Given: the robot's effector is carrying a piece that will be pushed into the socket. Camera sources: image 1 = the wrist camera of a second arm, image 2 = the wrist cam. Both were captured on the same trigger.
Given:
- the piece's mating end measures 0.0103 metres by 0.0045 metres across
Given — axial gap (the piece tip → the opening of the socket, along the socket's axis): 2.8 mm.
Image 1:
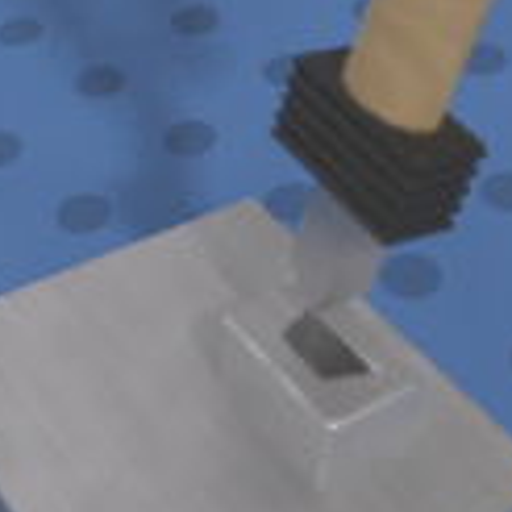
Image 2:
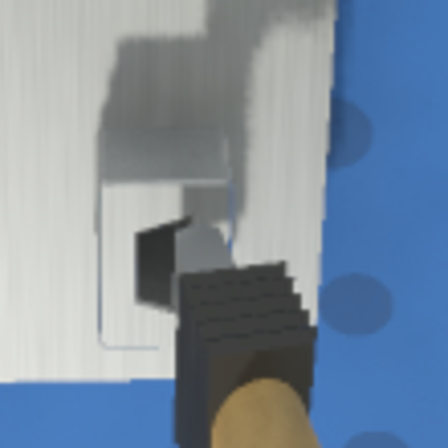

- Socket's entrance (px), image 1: (322, 345)
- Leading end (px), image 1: (312, 297)
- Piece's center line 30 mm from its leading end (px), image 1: (397, 81)
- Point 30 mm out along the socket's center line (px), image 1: (351, 130)
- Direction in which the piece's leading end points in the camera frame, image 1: [-0.23, 0.79, 0.58]
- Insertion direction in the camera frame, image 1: [-0.03, 0.79, 0.61]
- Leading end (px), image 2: (184, 244)
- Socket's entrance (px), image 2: (165, 268)
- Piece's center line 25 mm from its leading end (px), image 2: (249, 408)
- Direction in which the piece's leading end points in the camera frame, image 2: [-0.21, -0.57, 0.80]
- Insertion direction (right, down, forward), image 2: [-0.03, -0.50, 0.86]
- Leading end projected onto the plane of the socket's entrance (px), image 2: (183, 229)
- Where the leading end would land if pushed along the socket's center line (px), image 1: (310, 315)
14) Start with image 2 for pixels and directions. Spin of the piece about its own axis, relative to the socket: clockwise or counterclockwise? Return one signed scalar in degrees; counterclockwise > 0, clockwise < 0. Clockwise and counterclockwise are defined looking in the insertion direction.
0.0
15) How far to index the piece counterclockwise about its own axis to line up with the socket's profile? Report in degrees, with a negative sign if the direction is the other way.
0.0
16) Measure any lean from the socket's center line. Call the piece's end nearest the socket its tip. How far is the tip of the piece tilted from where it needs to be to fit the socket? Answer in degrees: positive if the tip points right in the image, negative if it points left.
-10.0°
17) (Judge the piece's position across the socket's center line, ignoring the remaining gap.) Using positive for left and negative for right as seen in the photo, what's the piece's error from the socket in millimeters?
-2.2 mm
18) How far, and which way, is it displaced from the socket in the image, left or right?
2.2 mm right
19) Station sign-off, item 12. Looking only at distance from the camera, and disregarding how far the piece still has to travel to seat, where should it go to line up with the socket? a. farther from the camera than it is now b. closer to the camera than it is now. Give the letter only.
a
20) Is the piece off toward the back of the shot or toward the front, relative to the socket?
Toward the front
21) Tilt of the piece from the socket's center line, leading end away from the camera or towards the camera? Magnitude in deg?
Towards, 5.9°
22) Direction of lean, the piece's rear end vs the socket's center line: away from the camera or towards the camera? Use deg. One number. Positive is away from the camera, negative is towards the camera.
+5.9
